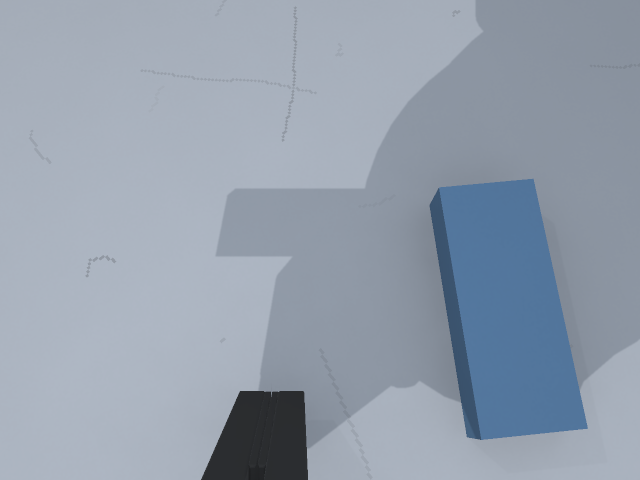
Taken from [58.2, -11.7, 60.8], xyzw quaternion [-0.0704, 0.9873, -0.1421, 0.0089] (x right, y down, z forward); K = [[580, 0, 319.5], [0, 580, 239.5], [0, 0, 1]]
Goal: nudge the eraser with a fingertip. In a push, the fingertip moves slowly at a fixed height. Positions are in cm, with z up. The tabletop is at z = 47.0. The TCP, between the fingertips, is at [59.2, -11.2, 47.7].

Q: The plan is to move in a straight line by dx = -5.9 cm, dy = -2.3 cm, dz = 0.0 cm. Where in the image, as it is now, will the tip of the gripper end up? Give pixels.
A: [549, 356]

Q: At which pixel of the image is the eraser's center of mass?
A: [500, 305]

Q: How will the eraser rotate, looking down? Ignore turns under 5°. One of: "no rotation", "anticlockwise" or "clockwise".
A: anticlockwise
